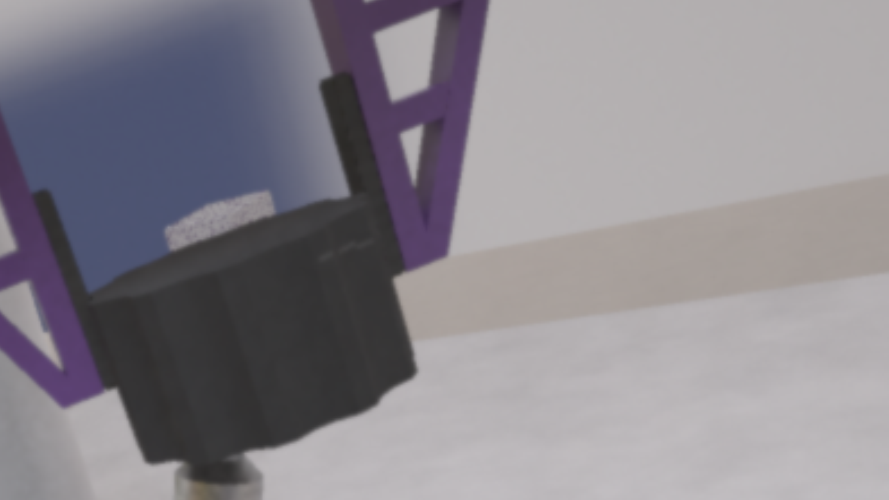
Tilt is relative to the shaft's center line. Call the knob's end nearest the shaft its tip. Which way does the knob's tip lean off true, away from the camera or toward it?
Away
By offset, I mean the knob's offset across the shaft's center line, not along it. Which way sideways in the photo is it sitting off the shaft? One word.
right
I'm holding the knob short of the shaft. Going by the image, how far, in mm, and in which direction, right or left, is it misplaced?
5 mm, right
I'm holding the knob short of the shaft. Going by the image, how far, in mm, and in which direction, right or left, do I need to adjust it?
5 mm, left
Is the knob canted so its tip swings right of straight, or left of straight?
Right
